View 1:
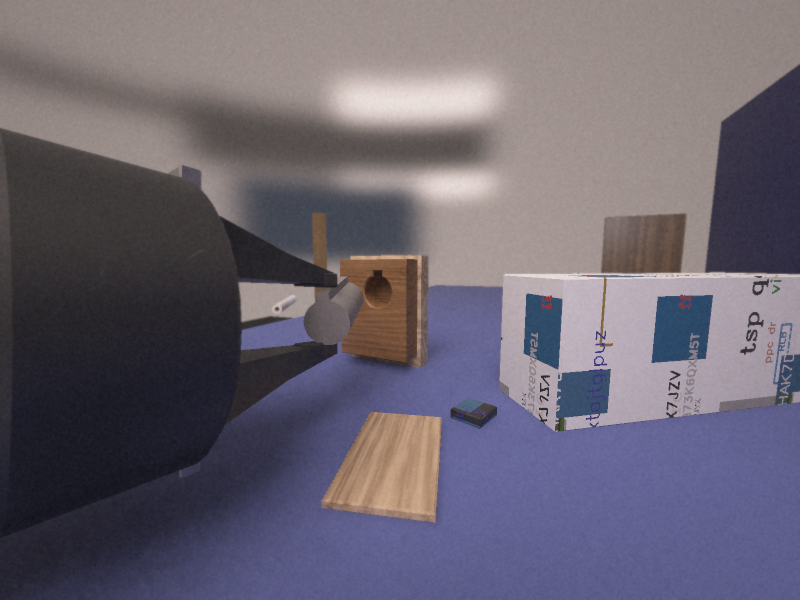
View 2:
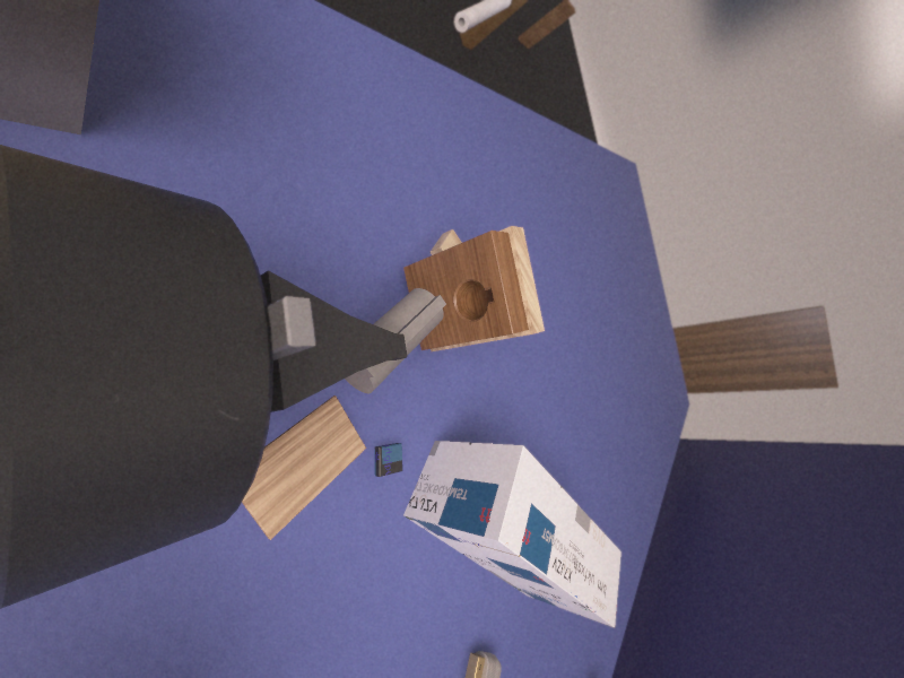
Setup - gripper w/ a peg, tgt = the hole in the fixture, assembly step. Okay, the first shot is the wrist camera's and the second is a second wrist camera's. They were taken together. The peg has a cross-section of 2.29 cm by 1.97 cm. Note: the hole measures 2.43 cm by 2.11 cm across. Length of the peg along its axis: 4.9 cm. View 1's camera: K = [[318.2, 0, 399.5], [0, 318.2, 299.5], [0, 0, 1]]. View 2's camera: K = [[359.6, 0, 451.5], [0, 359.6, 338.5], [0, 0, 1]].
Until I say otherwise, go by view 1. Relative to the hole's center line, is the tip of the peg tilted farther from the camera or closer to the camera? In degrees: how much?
farther, 27 degrees
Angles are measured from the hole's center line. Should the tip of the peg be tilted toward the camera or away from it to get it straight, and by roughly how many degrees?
Toward the camera, 27°
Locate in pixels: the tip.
(346, 298)
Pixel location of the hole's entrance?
(377, 292)
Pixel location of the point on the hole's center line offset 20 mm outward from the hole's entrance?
(359, 294)
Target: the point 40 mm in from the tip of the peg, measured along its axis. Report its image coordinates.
(331, 317)
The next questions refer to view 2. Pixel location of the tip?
(426, 306)
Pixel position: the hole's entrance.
(470, 300)
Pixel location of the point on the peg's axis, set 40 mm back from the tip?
(368, 360)
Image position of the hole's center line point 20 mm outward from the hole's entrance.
(446, 303)
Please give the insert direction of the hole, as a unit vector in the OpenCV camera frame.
[0.63, -0.15, 0.76]
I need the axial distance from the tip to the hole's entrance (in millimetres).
33.2 mm
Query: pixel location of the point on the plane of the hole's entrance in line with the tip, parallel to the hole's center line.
(468, 301)
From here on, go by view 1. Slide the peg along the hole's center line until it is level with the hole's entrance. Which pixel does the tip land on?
(377, 294)
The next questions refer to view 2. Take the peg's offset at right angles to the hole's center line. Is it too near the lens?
No
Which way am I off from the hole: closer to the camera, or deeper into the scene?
Deeper into the scene.
